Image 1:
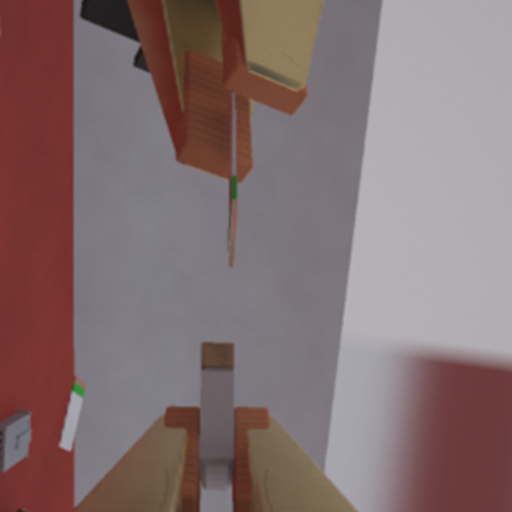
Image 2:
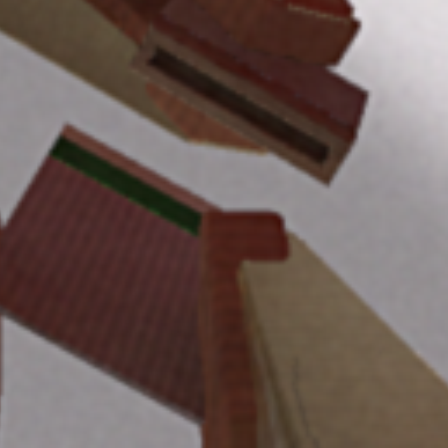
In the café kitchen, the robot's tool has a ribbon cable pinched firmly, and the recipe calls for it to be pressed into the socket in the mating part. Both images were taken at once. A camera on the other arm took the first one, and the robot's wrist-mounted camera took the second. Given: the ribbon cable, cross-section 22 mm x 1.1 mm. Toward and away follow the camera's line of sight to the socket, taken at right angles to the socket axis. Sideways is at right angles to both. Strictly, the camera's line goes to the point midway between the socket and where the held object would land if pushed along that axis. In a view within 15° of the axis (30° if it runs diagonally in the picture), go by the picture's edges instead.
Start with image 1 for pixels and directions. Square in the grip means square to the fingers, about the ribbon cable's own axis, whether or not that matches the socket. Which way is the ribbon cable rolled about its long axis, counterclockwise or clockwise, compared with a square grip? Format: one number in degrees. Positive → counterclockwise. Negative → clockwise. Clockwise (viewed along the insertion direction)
-27

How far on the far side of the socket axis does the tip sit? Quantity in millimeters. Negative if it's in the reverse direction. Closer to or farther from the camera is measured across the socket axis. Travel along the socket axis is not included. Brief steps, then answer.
Image 1: tip at (232, 243), socket at (217, 364)
Image 2: tip at (156, 178), socket at (239, 105)
Let g be the gap along the axis, d the offset away from image 1's camera, and s the offset to the right in image 1
s ≈ 3.1 mm
In image 1 it looks 26.4 mm out along the axis: 0.95 g - 0.33 d = 26.4
In image 2 it looks -4.1 mm across the axis (right is positive): 1.0 d - 0.06 s = -4.1
Solving: g = 26.4 mm, d = -3.9 mm
=> -3.9

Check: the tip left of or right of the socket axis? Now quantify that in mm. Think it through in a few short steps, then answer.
Tip at (232, 243), socket at (217, 364)
Gap along the axis ≈ 26.5 mm
Pushed straight in, it lands at (232, 358)
Its miss has a component of 15.0 px right
Scale that way ≈ 4.82 px/mm
Offset = 15.0 / 4.82 = 3.1 mm
=> right, 3.1 mm

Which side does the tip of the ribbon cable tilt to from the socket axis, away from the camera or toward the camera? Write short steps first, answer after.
Tip at (232, 243)
30 mm back along its center line: (231, 131)
If it were straight, that would be at (232, 127)
The difference has a component of 4.0 px away from the camera
At about 2.54 px/mm, that's 4.0 / 2.54 = 1.6 mm
Its back end leans asin(1.6 / 30) = 3° that way, so its tip points toward the camera
=> toward
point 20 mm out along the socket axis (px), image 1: (218, 277)
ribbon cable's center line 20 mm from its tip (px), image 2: (128, 246)
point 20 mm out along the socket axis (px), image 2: (213, 155)
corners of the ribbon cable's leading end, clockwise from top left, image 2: (66, 122), (252, 225), (247, 234), (61, 130)
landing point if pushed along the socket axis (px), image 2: (197, 110)
